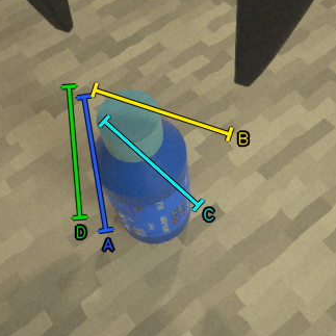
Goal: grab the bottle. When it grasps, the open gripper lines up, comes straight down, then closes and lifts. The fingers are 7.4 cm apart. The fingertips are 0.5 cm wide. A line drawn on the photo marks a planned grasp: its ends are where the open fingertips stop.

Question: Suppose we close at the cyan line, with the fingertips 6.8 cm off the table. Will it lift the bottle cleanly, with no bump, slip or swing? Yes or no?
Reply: Yes
